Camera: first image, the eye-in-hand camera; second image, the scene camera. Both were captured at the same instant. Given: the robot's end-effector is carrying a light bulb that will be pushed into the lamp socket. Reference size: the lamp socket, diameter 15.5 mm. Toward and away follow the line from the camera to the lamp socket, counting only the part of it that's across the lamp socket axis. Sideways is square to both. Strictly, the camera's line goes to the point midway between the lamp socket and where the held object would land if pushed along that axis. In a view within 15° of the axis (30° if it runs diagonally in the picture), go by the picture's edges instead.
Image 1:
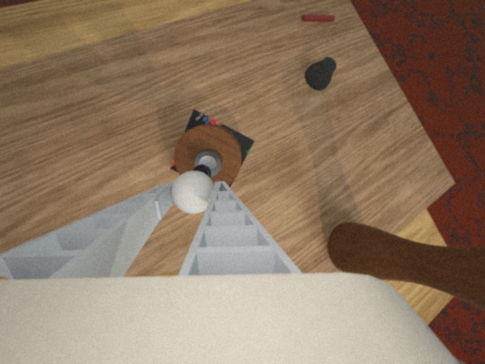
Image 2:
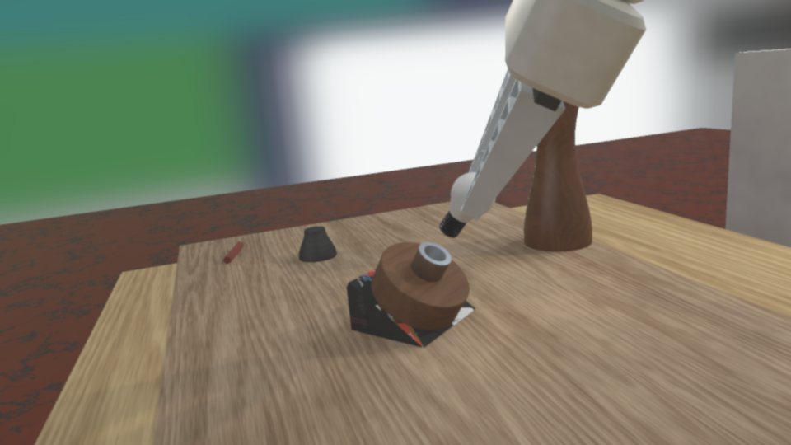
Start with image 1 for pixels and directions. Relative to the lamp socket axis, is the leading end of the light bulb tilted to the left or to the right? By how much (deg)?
4° left

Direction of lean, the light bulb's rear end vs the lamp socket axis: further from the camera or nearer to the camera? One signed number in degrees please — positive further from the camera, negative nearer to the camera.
6

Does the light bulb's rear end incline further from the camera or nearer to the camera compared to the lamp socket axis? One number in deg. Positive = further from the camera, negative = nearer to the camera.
6

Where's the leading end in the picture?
(202,172)

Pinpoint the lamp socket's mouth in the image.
(207,164)

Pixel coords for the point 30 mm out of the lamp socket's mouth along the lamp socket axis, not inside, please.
(201,175)

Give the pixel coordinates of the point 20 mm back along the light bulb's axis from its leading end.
(197,184)

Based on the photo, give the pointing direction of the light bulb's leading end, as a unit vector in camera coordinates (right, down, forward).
[0.01, -0.46, 0.89]

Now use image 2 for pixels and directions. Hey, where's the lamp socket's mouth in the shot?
(435,253)

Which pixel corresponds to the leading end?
(448,230)

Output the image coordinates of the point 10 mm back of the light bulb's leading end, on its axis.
(456,219)

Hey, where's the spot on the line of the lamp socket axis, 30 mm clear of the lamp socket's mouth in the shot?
(453,217)

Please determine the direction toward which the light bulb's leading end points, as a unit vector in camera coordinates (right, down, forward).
[-0.45, 0.72, 0.52]

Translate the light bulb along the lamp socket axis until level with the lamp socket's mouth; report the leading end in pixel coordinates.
(436,254)

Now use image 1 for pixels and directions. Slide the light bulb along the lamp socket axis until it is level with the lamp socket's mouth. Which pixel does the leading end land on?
(206,165)
